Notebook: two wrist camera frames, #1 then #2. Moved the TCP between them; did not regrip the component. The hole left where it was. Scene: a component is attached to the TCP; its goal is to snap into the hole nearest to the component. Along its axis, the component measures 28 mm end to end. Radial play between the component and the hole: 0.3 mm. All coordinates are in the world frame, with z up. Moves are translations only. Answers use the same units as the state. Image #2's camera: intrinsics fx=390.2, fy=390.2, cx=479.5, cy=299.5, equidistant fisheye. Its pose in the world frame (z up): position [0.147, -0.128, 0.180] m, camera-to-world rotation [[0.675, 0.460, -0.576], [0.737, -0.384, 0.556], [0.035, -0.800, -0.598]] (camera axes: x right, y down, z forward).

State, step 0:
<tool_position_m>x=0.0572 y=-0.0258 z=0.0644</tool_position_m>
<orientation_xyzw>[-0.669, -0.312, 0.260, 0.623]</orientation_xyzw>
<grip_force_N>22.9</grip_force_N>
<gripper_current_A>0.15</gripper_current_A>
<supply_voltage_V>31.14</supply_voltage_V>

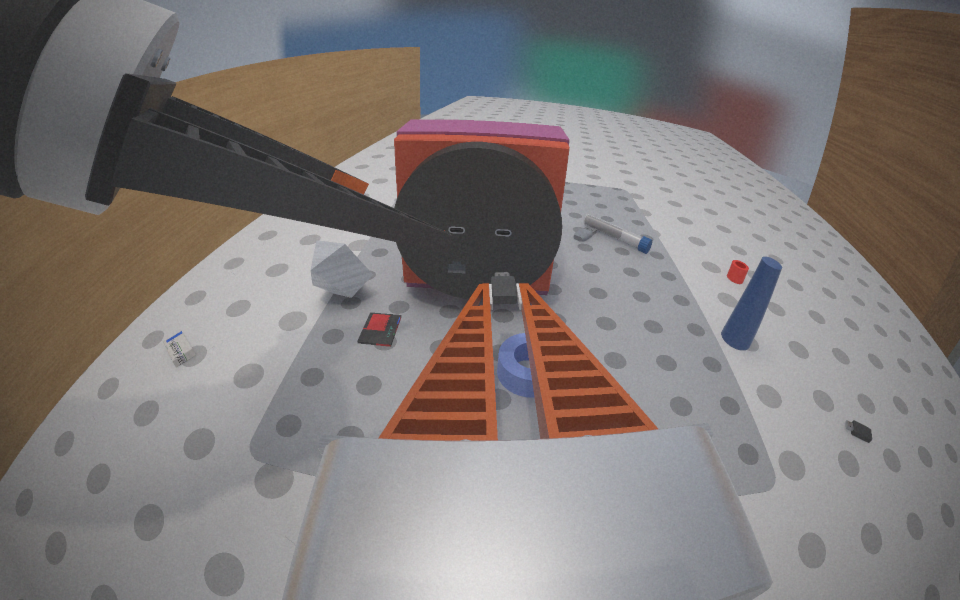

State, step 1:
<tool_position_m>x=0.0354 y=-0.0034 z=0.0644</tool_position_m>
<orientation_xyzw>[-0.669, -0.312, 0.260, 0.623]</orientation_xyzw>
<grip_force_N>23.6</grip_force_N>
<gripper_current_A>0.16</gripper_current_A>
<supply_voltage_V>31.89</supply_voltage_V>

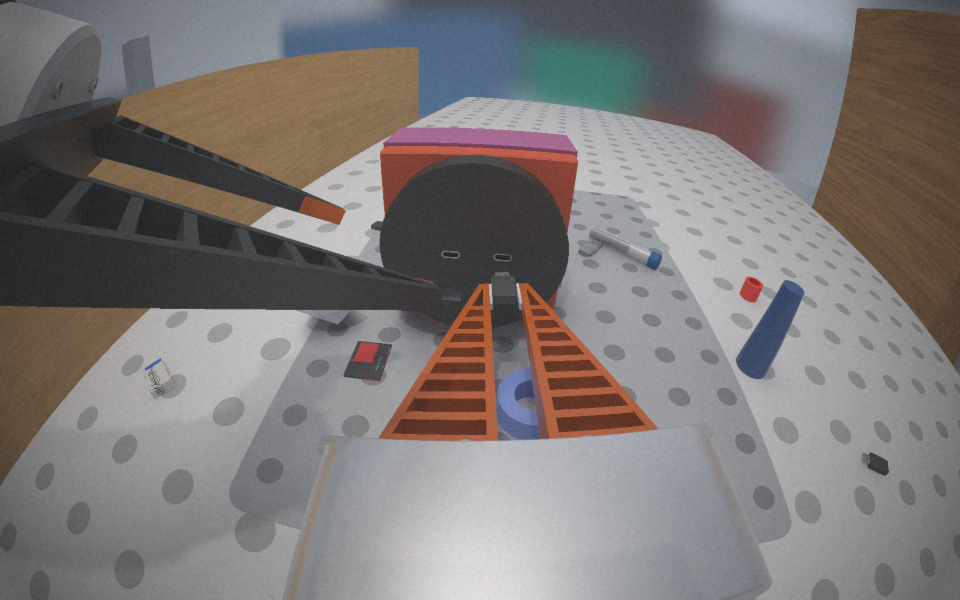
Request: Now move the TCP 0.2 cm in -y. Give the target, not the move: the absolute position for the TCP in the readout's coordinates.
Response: x=0.0354 y=-0.0054 z=0.0644
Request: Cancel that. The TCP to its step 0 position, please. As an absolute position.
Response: x=0.0572 y=-0.0258 z=0.0644
